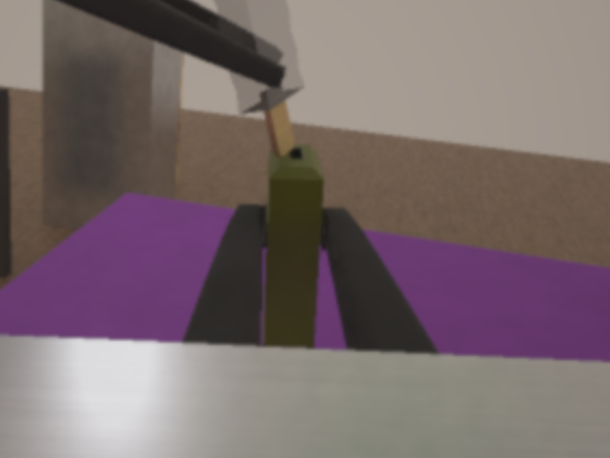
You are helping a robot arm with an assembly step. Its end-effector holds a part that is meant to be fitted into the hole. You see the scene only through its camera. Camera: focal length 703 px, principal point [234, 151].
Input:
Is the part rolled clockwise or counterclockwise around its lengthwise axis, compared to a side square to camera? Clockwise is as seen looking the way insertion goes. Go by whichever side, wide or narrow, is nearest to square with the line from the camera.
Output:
clockwise

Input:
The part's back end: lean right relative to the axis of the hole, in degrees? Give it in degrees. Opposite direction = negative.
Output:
-14

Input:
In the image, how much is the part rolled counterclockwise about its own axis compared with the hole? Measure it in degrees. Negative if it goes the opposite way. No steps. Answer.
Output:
-23

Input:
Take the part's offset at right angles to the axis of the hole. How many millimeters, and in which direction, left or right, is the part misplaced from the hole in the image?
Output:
3 mm, left

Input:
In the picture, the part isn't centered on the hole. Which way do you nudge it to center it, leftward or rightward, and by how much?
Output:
Rightward, 3 mm

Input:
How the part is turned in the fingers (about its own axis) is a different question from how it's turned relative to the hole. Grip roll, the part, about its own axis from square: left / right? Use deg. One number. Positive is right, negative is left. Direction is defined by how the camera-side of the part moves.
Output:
-23
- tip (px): [285, 152]
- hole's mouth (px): [295, 153]
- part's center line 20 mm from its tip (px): [267, 72]
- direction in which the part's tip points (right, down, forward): [0.23, 0.95, 0.23]
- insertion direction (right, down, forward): [-0.02, 0.96, 0.26]
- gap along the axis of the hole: 1 mm
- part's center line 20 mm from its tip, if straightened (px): [288, 70]
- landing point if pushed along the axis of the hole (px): [284, 155]
